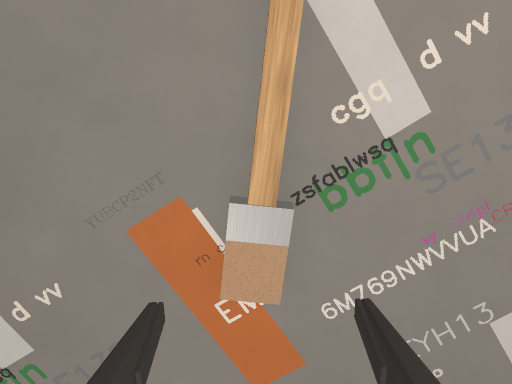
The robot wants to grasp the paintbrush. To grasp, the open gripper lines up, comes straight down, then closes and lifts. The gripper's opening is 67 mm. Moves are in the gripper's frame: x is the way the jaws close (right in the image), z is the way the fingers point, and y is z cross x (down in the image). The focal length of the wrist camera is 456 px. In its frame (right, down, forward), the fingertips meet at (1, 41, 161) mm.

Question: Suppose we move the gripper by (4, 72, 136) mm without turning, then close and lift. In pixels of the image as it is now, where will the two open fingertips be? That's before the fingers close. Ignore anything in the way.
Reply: (215, 285) and (313, 283)

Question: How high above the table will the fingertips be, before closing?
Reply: 6 mm

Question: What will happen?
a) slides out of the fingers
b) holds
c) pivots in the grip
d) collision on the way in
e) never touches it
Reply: b

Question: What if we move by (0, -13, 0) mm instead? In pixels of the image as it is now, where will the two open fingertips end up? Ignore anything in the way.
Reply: (160, 279) and (355, 276)

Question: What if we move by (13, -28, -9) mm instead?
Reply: (193, 250) and (407, 245)

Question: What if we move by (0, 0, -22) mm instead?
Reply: (151, 351) and (369, 347)

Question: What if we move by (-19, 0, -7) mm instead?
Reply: (105, 324) and (303, 320)
